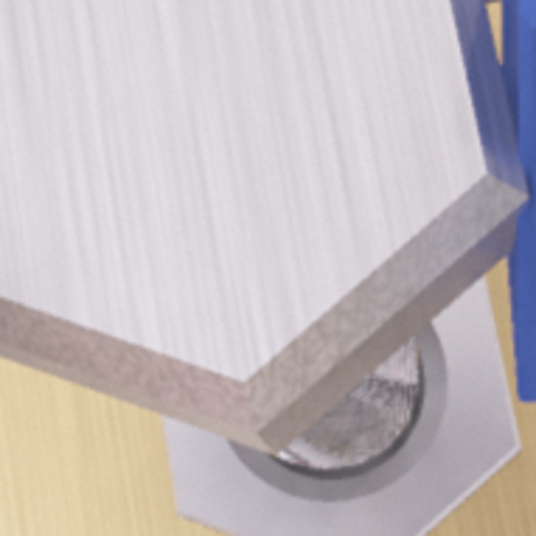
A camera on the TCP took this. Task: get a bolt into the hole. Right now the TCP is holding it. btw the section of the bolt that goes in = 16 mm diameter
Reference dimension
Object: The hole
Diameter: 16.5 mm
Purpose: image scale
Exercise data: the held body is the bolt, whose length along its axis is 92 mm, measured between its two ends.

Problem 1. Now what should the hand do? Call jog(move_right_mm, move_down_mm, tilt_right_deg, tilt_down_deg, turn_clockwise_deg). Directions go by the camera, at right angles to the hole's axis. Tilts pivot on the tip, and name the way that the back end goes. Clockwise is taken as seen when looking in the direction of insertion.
jog(0.1, 0.2, 0, 0, 0)

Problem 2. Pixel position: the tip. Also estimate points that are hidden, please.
(328, 378)

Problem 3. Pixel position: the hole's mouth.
(329, 381)

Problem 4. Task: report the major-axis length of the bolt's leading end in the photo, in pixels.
167 px

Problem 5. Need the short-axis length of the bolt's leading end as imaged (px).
165 px

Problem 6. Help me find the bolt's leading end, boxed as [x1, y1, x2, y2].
[245, 295, 411, 462]

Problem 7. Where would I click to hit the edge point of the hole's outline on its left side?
(235, 382)

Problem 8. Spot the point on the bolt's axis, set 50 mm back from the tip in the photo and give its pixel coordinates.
(279, 271)

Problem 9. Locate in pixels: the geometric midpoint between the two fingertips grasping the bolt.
(229, 32)

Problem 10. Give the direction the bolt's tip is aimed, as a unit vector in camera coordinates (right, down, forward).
[0.06, 0.29, 0.96]

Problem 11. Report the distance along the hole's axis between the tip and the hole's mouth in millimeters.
Hard to tell from nearly end-on: about 0 to 9 mm. A look from the side would help.

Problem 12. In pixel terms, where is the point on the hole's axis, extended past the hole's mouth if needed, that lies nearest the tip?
(329, 381)

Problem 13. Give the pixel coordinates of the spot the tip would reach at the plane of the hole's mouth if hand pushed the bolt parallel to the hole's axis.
(328, 378)
